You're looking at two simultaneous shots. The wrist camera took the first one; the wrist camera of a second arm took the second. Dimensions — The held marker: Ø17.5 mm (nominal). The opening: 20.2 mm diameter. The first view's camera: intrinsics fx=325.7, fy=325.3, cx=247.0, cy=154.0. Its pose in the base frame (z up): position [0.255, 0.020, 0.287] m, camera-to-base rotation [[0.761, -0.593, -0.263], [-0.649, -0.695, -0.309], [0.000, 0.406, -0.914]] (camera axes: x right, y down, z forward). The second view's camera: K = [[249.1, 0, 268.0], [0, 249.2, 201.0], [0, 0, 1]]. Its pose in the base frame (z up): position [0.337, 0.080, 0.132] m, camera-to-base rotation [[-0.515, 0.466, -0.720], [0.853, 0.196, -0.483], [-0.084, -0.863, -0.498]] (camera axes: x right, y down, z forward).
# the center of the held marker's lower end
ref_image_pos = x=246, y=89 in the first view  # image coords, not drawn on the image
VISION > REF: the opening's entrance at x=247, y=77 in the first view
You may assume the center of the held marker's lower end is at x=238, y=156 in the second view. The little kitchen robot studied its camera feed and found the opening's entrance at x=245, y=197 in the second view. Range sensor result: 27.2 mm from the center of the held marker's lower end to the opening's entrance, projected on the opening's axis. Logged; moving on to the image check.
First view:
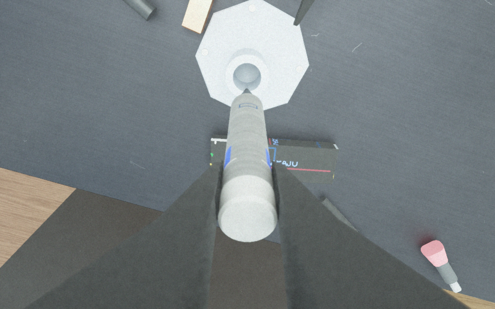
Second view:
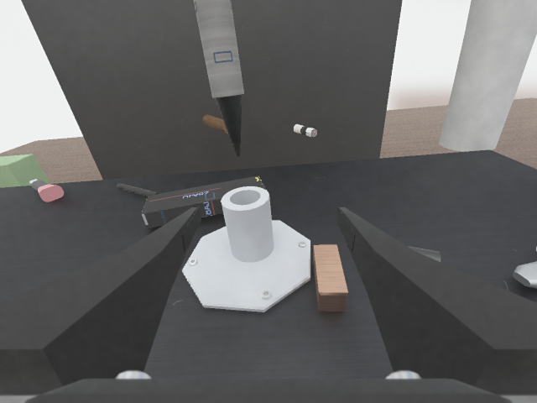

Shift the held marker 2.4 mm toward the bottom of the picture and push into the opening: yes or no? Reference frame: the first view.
No. That move goes the wrong way. Tilt the held marker's rear end 5 deg toward the top of the picture, pivoting on its leading end. Move the held marker 2.4 mm toward the top of the picture. Then guide it straight in.
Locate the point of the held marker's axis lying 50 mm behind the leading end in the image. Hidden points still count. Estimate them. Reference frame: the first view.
x=247, y=120
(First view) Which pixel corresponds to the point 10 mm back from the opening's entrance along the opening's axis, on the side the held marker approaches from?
x=247, y=80
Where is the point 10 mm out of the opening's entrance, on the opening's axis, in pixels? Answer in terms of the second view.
x=243, y=183
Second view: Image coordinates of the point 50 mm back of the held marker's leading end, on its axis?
x=222, y=62
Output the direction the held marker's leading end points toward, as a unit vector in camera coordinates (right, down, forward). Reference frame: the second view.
[0.11, 0.90, 0.43]
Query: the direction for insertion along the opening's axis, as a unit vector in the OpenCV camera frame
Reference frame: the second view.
[0.08, 0.86, 0.50]
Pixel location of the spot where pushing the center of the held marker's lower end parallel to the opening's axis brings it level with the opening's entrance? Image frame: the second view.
x=244, y=195
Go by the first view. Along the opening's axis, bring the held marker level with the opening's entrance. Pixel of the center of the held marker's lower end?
x=246, y=81
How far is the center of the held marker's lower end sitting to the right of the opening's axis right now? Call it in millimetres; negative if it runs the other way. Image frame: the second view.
-0.3
